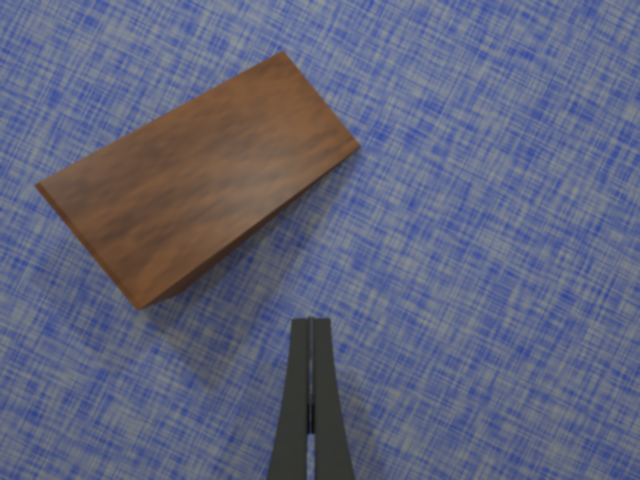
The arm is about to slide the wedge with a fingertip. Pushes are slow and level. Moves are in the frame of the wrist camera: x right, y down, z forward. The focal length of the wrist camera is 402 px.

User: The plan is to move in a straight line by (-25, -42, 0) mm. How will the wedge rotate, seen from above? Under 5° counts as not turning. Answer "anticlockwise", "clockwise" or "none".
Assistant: anticlockwise
